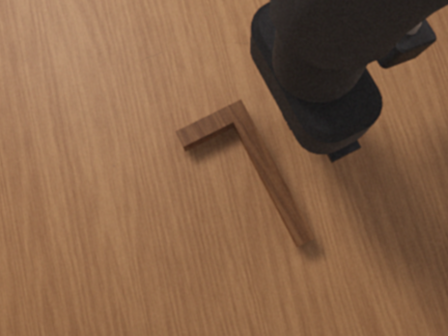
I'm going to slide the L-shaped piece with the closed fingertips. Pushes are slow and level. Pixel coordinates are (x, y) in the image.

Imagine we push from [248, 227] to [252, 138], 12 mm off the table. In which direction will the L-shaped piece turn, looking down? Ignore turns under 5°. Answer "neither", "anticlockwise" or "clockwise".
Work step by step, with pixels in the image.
In the image, it goes mostly up.
The center of mass is at [251, 161].
The push's line passes through the center of mass.
Pushing up, through the center of mass, slides it with almost no turn.
Answer: neither
